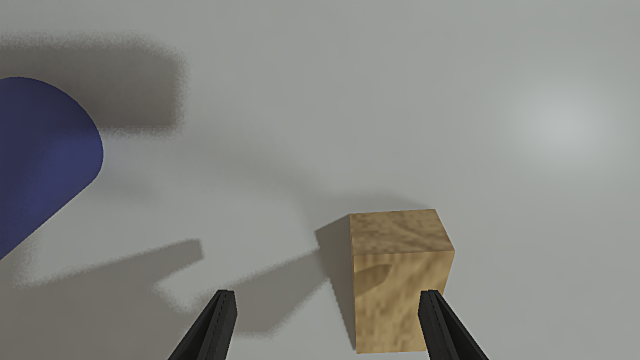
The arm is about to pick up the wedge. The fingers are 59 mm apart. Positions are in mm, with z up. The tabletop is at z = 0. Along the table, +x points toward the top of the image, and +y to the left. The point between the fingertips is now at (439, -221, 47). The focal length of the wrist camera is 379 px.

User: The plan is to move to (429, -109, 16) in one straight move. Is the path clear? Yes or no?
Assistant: Yes

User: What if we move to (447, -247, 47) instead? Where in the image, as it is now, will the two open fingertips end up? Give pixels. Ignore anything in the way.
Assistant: (317, 285) and (506, 285)
